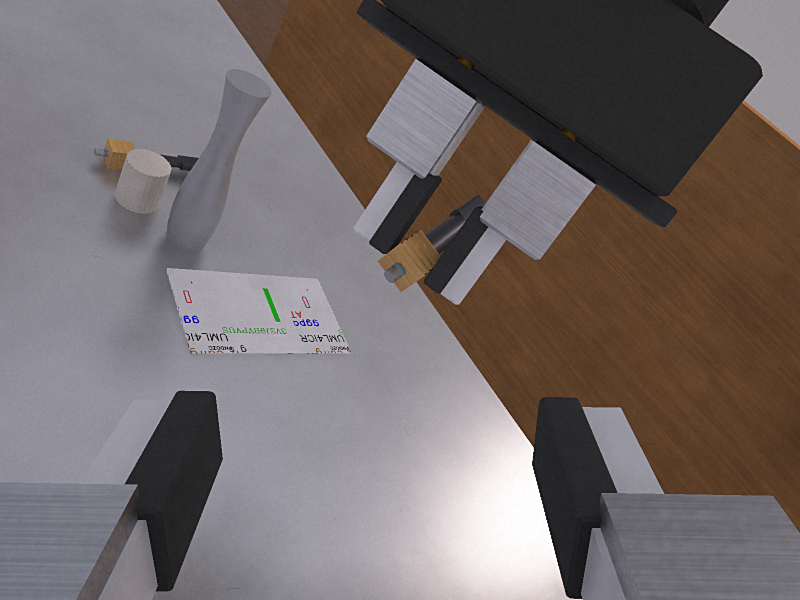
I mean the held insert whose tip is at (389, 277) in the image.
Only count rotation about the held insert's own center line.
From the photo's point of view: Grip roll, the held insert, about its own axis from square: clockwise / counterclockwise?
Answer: clockwise
